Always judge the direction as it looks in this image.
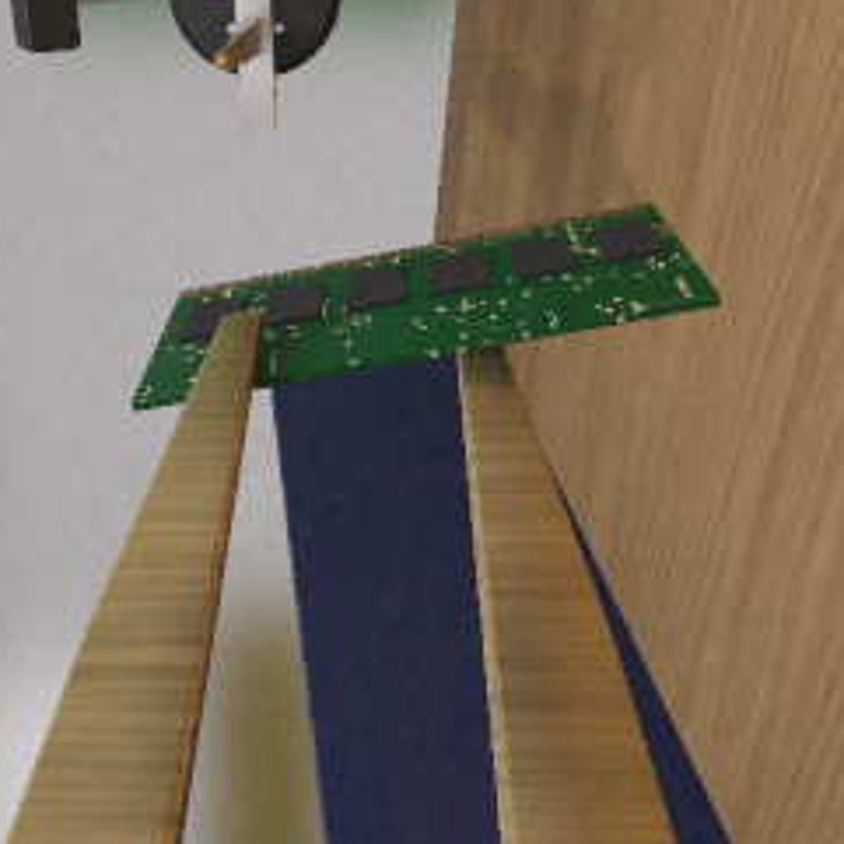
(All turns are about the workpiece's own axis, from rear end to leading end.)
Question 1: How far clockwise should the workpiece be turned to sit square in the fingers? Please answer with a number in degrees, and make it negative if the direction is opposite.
12

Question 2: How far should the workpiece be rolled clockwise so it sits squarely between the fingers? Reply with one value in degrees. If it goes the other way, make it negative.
12
